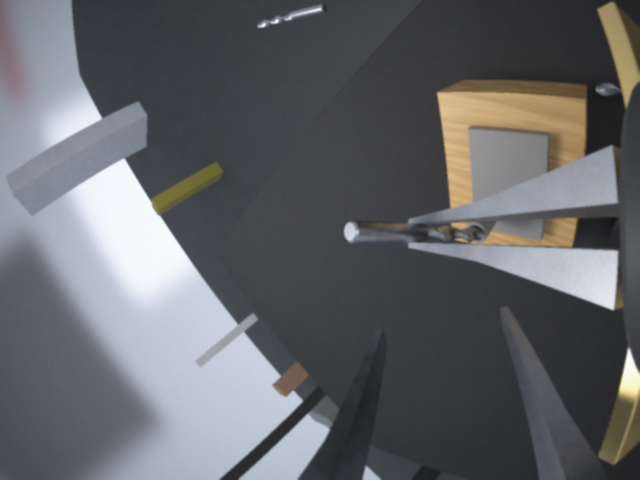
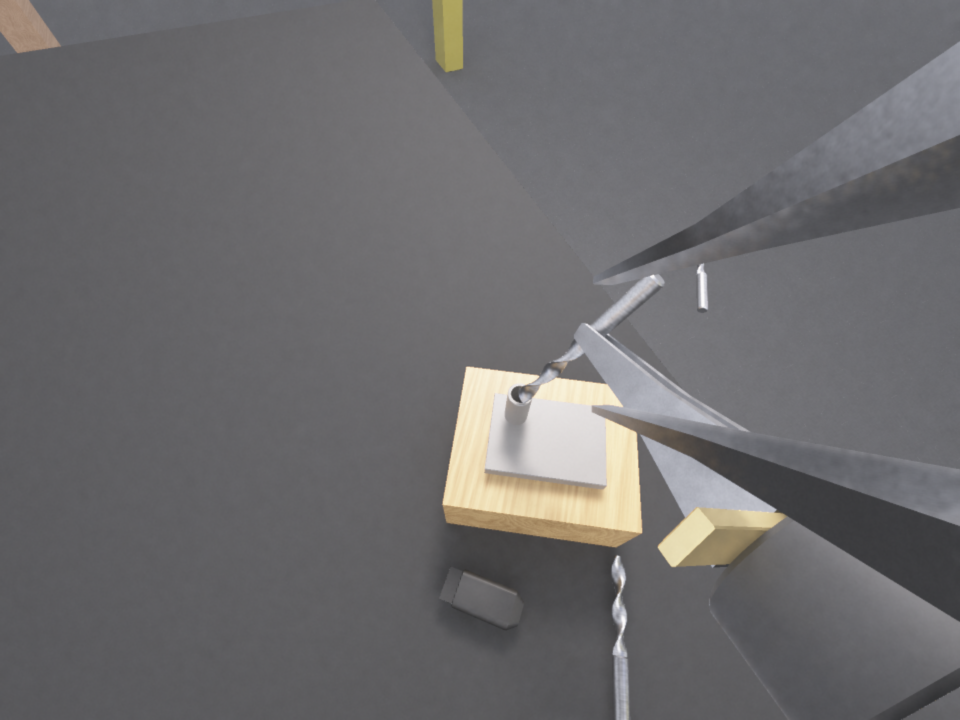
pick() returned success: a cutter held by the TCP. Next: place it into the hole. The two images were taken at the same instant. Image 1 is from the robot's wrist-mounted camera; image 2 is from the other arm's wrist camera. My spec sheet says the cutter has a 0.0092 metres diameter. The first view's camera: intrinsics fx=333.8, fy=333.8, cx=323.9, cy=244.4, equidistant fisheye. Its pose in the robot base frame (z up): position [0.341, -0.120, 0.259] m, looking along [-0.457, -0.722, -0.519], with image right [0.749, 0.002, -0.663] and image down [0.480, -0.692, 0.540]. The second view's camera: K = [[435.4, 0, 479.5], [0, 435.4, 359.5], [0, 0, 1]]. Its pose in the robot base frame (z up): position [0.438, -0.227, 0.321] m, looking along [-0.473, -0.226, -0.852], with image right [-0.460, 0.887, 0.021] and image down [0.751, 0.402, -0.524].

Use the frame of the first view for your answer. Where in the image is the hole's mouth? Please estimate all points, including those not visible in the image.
(476, 233)
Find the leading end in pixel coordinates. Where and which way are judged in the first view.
(479, 235)
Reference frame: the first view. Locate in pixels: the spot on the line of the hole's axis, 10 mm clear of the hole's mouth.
(470, 241)
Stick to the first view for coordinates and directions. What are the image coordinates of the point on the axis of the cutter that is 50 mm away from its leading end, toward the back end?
(429, 233)
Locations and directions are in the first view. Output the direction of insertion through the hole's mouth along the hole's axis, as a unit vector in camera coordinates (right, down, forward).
[0.66, -0.54, 0.52]
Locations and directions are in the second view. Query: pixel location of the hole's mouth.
(520, 394)
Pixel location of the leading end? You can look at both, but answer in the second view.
(521, 396)
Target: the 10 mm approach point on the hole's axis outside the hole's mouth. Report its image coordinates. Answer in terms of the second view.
(522, 386)
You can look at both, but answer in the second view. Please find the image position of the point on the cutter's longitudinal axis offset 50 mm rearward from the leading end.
(579, 345)
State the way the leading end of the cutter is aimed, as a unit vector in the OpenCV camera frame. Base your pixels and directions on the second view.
[-0.54, 0.57, 0.62]
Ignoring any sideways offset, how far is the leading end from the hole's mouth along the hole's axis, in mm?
3.3 mm
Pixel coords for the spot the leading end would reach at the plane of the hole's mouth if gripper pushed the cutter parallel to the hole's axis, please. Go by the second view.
(521, 399)
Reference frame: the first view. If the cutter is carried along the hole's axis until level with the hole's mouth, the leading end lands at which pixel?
(480, 232)
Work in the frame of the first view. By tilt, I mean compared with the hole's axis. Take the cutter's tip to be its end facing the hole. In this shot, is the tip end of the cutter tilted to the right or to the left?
It's tilted to the right.
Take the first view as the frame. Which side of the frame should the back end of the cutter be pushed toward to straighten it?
Right
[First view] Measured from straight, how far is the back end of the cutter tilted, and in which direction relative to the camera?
21°, toward the camera
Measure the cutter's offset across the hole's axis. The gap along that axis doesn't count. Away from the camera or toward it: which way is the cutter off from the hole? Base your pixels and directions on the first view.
toward
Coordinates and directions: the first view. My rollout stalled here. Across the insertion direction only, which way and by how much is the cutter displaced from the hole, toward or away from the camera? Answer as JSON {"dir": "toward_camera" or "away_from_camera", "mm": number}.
{"dir": "toward_camera", "mm": 2.3}
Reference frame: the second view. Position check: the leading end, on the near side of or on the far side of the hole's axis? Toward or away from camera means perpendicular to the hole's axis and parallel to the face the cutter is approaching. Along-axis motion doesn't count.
near side
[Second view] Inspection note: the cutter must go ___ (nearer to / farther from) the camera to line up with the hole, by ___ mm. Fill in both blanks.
Farther from, 3.1 mm
